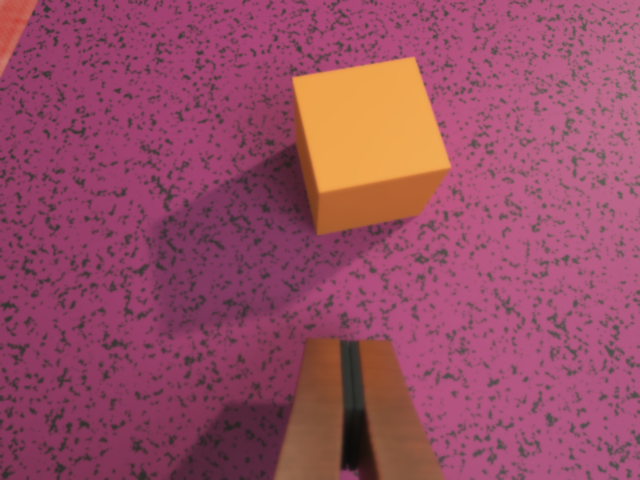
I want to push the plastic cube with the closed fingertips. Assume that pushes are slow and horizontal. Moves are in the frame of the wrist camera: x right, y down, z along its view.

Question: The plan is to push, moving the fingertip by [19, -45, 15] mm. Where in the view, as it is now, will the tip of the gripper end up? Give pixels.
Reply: [411, 191]

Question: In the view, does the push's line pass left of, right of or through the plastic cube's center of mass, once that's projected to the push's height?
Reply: Right of it

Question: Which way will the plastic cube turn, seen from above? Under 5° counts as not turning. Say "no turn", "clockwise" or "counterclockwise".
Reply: counterclockwise

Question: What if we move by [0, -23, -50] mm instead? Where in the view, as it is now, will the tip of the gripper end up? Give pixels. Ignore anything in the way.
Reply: [368, 305]

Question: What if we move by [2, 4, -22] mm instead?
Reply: [361, 420]
